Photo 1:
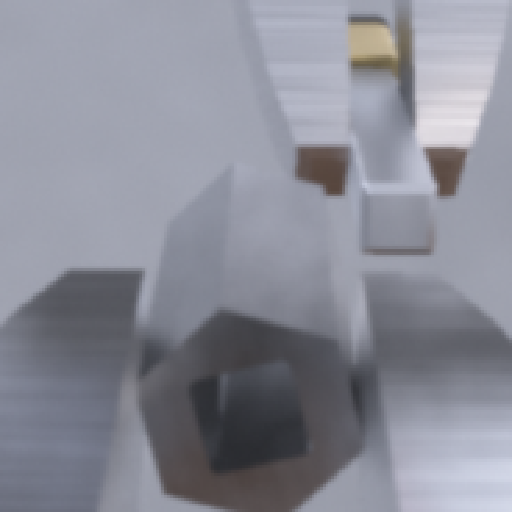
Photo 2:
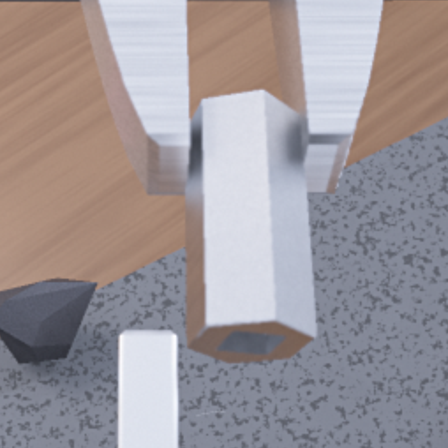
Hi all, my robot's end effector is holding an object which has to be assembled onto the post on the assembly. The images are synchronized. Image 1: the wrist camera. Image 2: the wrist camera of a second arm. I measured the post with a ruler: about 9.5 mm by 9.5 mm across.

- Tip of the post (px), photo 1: (398, 221)
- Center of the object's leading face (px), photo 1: (256, 245)
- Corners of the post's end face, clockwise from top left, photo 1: (368, 191), (431, 192), (429, 251), (366, 251)
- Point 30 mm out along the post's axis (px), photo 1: (425, 319)
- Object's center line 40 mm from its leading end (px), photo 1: (250, 392)
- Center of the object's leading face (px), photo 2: (250, 343)
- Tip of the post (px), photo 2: (148, 338)
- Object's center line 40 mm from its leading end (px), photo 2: (242, 147)
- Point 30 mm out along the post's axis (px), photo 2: (148, 186)
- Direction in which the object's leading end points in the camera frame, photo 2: [-0.01, 0.92, -0.40]
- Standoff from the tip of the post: 0.4 mm
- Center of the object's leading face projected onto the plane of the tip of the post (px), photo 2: (250, 345)
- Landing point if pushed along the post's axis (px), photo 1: (256, 244)

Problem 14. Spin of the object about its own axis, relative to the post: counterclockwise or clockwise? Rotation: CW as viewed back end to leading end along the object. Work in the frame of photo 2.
Counterclockwise

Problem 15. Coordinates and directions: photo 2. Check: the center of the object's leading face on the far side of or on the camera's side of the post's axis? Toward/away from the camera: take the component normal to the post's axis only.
Far side

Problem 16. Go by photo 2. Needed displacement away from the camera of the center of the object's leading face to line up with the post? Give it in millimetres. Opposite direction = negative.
-4.3

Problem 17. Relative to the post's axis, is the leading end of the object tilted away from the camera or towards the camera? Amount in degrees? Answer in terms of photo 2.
0.0°

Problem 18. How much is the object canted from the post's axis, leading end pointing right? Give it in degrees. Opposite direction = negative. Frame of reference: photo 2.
-0.4

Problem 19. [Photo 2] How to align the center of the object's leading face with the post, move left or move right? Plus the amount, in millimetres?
Left, 17.6 mm
